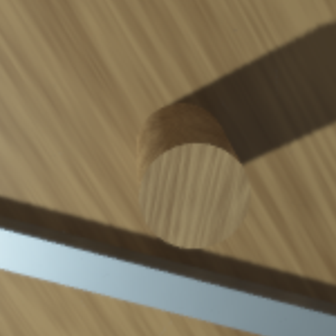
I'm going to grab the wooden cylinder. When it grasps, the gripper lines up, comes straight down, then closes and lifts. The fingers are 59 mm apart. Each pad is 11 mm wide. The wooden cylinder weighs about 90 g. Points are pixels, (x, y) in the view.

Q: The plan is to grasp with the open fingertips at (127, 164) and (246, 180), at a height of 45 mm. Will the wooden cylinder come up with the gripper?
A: Yes.
